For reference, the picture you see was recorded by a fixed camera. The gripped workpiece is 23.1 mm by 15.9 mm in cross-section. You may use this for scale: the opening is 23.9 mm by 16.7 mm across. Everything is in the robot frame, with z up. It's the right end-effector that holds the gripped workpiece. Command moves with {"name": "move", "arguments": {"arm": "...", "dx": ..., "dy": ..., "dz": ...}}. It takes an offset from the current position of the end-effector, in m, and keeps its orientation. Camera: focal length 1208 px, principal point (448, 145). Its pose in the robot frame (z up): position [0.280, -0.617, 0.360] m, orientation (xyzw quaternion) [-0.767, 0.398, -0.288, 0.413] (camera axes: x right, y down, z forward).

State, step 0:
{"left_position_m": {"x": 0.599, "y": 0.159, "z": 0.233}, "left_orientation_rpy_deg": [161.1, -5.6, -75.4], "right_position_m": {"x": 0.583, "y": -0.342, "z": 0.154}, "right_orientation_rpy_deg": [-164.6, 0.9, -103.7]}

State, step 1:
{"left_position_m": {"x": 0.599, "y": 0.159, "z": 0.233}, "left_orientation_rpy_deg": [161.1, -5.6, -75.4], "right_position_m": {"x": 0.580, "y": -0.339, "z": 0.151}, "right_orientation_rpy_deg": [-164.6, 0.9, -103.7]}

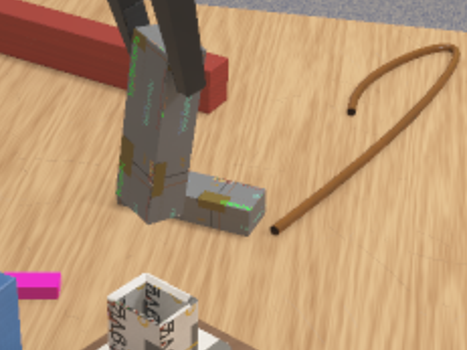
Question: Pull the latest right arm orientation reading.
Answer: [-164.6, 0.9, -103.7]

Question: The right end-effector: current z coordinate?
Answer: 0.151

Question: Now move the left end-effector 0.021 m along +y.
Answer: {"name": "move", "arguments": {"arm": "left", "dx": 0.000, "dy": 0.021, "dz": 0.000}}
